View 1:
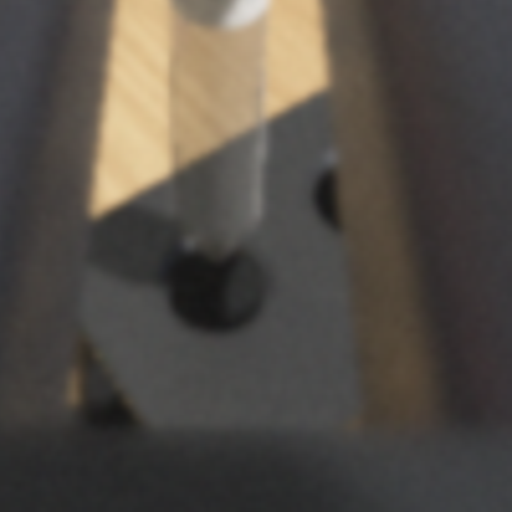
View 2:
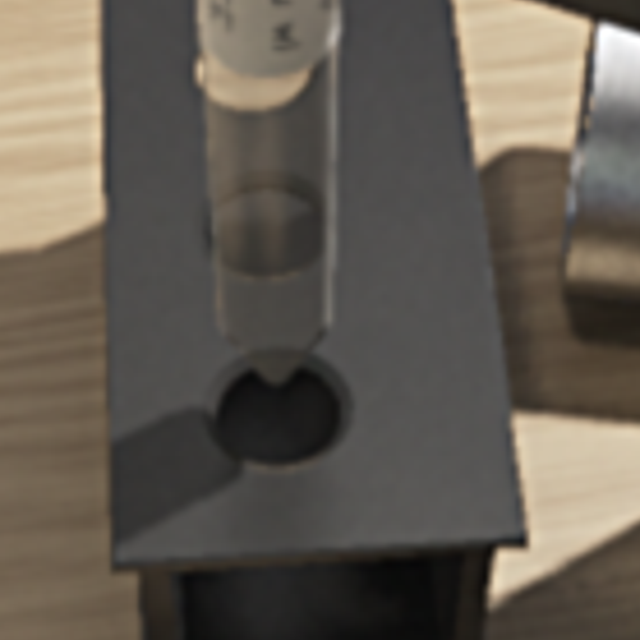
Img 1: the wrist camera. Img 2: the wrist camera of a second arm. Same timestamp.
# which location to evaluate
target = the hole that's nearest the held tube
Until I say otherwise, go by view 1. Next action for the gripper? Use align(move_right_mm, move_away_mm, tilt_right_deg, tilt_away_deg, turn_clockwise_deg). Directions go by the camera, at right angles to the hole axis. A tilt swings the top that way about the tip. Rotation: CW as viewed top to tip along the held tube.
align(0.0, -0.1, 0, 0, 0)
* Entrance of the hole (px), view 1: [215, 282]
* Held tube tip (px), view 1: [215, 251]
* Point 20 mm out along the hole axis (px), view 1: [216, 177]
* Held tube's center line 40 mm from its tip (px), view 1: [217, 17]
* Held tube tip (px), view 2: [276, 372]
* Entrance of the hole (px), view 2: [278, 408]
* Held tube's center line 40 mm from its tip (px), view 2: [269, 64]
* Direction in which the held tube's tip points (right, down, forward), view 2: [0.06, 0.48, 0.88]
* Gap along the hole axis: 5.9 mm
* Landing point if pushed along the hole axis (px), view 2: [277, 408]
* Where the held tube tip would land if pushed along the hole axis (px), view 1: [215, 281]
